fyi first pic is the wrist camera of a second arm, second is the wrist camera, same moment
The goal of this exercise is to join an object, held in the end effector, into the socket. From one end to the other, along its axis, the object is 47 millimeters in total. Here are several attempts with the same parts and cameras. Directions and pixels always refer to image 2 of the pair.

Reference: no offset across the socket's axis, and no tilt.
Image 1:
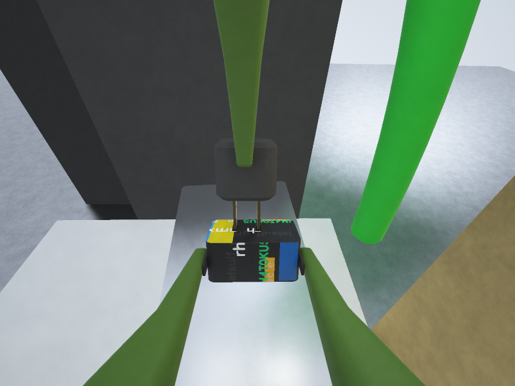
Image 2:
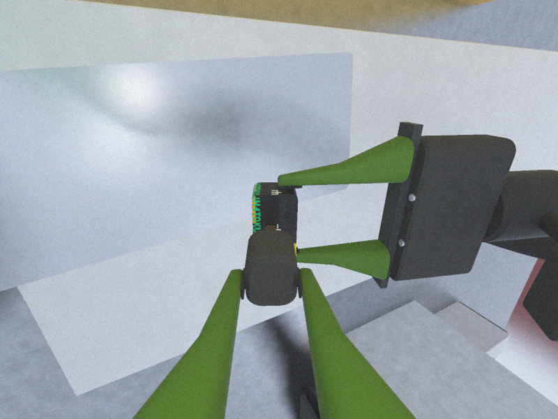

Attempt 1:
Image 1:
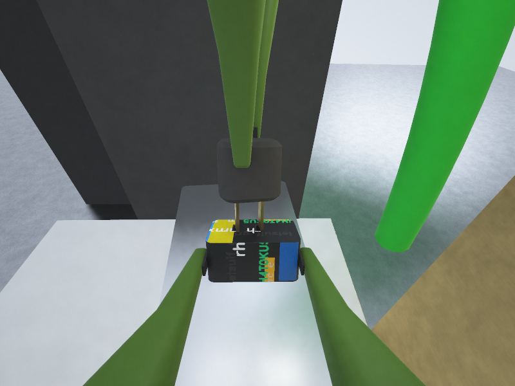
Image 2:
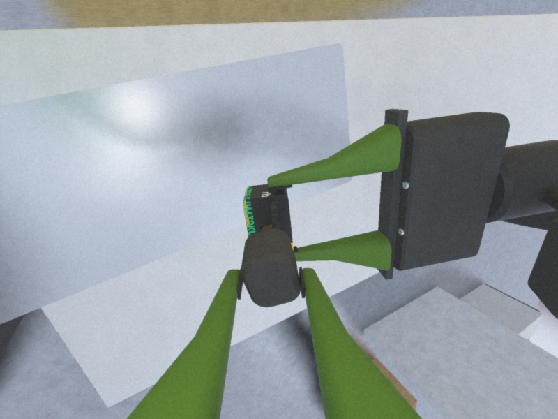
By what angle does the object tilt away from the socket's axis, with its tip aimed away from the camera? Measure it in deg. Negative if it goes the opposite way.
0

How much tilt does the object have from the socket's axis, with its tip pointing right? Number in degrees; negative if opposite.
0

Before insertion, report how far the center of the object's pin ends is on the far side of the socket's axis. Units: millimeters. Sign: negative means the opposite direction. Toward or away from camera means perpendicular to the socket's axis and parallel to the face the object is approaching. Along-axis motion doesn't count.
-2

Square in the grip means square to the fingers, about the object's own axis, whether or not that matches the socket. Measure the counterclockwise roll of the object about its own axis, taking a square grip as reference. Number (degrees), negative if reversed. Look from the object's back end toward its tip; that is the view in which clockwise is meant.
17
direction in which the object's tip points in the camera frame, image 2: [-0.03, -0.41, 0.91]

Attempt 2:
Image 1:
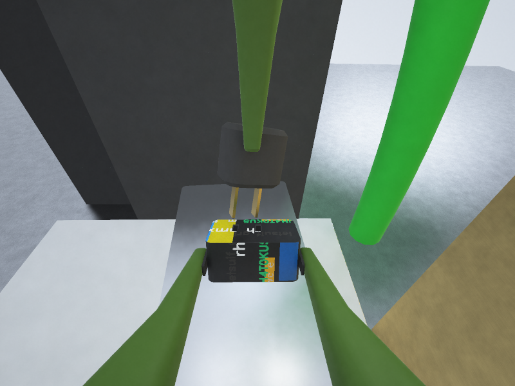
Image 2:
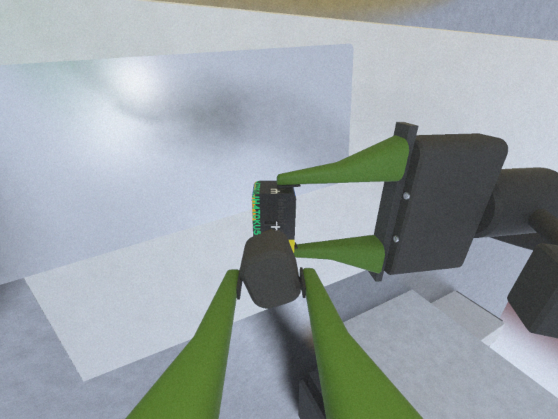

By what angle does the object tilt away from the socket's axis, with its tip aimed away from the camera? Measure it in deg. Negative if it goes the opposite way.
8

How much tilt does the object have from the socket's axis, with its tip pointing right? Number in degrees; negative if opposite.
0

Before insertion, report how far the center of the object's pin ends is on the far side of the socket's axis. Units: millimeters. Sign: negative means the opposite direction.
2

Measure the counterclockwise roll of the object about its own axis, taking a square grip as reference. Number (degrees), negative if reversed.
20
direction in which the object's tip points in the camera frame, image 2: [-0.03, -0.32, 0.95]

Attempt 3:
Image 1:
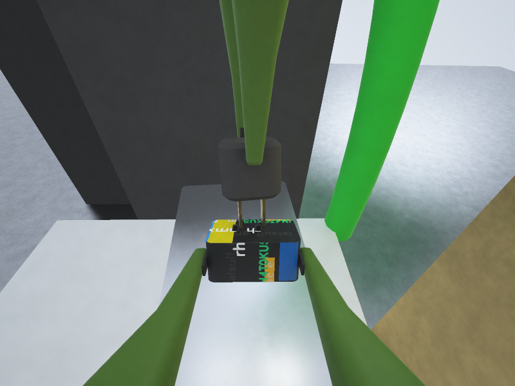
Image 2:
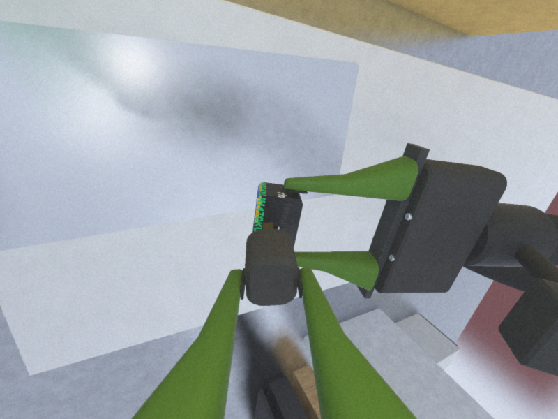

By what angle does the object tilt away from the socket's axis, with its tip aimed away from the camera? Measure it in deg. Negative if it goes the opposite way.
-2

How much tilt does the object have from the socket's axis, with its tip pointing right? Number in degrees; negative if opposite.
-2

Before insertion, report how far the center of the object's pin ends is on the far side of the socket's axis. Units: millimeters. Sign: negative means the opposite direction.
-3

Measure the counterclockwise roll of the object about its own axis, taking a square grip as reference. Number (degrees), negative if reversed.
0
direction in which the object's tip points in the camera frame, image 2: [-0.08, -0.46, 0.88]
